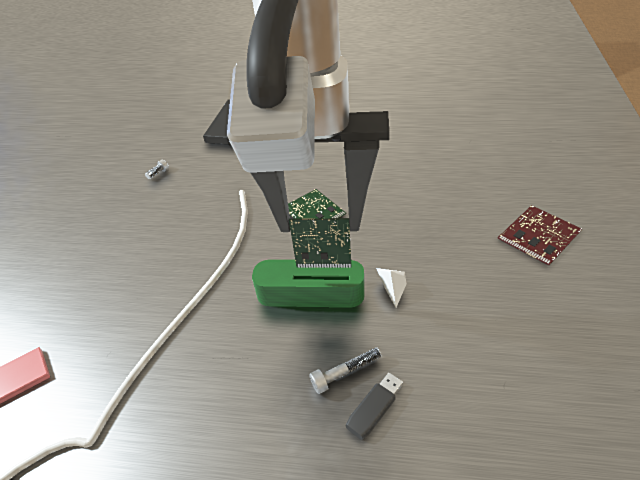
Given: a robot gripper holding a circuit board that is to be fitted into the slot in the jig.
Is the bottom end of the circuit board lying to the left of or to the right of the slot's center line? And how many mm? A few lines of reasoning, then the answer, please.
Leading end at x=323, y=266, slot at x=321, y=277
Gap along the axis ≈ 16.5 mm
Pushed straight in, it lands at x=325, y=281
Its miss has a component of 3.9 px right
Scale that way ≈ 1.29 px/mm
Offset = 3.9 / 1.29 = 3.0 mm
Answer: right, 3.0 mm

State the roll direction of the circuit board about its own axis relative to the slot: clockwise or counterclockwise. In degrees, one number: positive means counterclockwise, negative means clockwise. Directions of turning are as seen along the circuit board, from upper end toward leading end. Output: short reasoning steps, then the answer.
Across its leading end, its midline runs from x=296, y=267 to x=351, y=266
Matched to the slot, that would run from x=296, y=266 to x=351, y=267
So it's rolled about 1° counterclockwise
Answer: 1

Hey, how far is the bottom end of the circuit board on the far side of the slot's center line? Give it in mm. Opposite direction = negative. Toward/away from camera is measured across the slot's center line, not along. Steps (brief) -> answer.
Leading end at x=323, y=266, slot at x=321, y=277
Gap along the axis ≈ 16.5 mm
Pushed straight in, it lands at x=325, y=281
Its miss has a component of 4.2 px to the near side
Scale that way ≈ 0.98 px/mm
Offset = 4.2 / 0.98 = 4.3 mm
Answer: -4.3
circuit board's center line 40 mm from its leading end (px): x=319, y=228
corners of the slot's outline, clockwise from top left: x=293, y=275, x=348, y=275, x=348, y=279, x=293, y=278
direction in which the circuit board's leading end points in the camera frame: [0.08, 0.71, 0.70]
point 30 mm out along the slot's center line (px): x=318, y=250
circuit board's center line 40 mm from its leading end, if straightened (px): x=319, y=228
